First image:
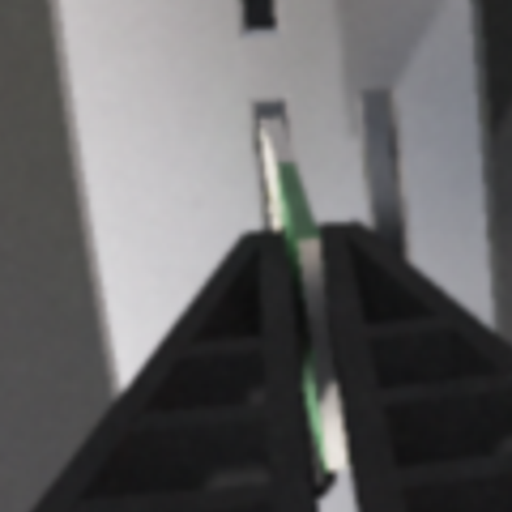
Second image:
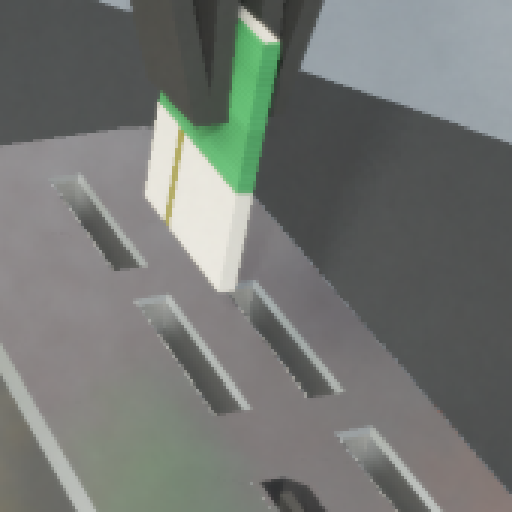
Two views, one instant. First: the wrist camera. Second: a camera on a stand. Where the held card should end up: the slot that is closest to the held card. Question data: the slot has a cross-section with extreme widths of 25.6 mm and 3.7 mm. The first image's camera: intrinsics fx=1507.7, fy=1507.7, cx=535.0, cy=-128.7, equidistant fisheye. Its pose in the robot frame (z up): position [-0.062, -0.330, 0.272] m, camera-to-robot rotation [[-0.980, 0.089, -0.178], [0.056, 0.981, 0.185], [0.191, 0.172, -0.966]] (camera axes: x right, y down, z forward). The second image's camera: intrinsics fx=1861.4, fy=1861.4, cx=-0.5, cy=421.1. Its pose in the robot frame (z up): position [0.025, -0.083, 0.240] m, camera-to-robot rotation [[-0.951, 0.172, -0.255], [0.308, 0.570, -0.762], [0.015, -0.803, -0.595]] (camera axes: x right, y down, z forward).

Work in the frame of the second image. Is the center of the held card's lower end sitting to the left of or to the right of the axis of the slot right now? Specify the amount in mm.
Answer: Left, 1.5 mm
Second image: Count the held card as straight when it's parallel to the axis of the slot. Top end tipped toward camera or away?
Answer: away
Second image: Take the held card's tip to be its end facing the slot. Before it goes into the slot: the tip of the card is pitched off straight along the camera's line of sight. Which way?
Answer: Toward the lens
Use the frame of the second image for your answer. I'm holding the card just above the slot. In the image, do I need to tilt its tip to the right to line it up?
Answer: Yes
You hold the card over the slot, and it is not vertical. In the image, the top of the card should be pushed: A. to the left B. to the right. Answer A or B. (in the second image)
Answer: A
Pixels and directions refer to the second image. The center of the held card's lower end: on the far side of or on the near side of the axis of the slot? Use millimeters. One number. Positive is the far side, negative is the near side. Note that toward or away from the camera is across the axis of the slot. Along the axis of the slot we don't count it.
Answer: 3.6
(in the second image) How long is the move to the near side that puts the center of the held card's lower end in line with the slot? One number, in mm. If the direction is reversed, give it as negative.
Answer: 3.6
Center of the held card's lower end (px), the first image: x=282, y=221
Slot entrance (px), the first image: x=280, y=206
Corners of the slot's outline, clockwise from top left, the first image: x=253, y=105, x=285, y=102, x=308, y=300, x=277, y=304
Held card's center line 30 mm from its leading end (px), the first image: x=320, y=348
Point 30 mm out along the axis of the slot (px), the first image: x=291, y=320
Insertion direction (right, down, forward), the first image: [-0.19, -0.17, 0.97]
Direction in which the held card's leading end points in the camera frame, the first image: [-0.27, -0.17, 0.95]
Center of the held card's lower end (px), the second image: x=187, y=242
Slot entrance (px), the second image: x=190, y=352
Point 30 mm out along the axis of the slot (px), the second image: x=209, y=141
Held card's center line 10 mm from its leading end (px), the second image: x=199, y=170
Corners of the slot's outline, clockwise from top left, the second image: x=139, y=301, x=165, y=297, x=244, y=406, x=216, y=411
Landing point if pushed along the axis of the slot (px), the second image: x=179, y=335
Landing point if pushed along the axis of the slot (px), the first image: x=278, y=175
